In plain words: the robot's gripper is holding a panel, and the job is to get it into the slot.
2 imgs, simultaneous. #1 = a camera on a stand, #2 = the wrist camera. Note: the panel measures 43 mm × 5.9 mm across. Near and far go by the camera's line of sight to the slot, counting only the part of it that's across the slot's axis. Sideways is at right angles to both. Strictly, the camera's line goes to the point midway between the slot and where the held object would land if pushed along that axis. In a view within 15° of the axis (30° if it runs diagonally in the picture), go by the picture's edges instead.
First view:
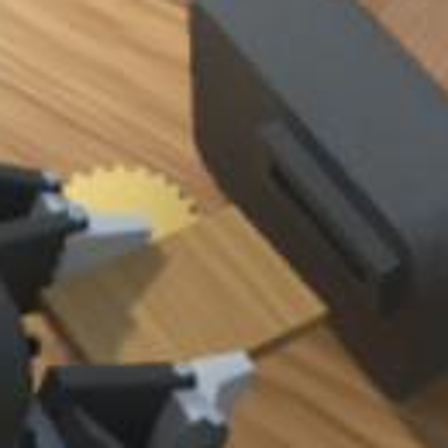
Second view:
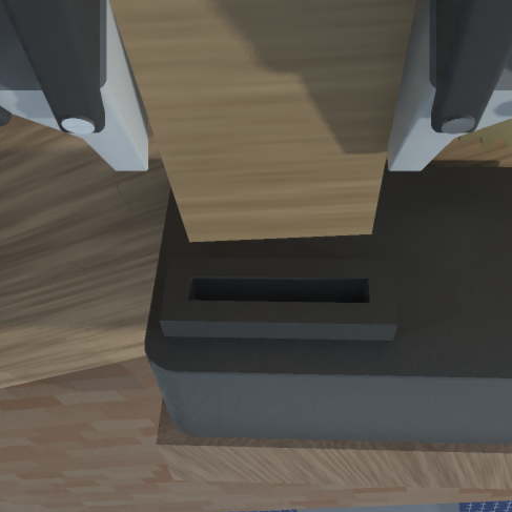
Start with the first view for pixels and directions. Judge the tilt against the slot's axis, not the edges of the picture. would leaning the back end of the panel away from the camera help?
yes
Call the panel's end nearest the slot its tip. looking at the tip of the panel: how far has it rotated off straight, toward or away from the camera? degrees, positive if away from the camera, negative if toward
+9°
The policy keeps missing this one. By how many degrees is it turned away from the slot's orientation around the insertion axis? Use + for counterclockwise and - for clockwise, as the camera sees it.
2°
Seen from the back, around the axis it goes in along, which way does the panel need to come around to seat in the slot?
Clockwise
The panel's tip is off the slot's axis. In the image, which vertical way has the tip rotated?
Down
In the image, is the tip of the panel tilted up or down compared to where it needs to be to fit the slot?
down
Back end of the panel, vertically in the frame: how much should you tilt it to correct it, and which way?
3°, down
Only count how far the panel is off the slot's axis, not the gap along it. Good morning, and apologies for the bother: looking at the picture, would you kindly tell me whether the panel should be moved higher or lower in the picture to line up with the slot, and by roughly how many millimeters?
Higher, by 5 mm
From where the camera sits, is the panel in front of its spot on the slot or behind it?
behind
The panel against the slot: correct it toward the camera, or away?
toward the camera
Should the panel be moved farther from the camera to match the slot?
No
